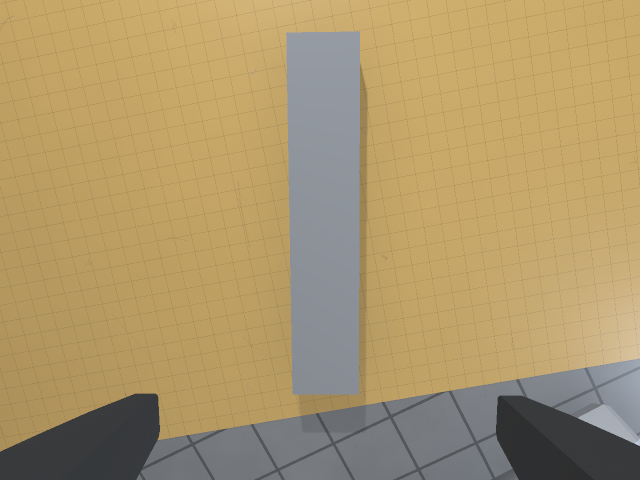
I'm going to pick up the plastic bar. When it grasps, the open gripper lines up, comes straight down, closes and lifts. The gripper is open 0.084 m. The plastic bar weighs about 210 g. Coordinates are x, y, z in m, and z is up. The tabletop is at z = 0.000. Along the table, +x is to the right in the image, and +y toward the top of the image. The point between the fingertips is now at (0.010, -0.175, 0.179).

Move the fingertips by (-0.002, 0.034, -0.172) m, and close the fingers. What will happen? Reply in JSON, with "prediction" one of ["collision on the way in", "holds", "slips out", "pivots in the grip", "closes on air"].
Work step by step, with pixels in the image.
Open fingertips: (256, 219) and (391, 219)
Their height above the table: 0.007 m
Way in: clear.
The fingers overlap it by 0.022 m from their tips.
Width at the pads: 0.039 m
Once gripped, the pads press on it head-on.
Weight: about 210 g
Center of mass: (324, 220), 0.001 m horizontally from the middle of where it's gripped
The pads can hold that.
Answer: {"prediction": "holds"}

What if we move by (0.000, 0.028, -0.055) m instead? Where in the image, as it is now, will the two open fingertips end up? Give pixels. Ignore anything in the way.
(211, 263) and (443, 263)

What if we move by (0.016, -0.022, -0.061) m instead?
(260, 385) and (475, 386)

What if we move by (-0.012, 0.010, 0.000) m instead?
(107, 376) and (448, 378)

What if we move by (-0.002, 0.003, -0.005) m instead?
(160, 392) and (483, 394)
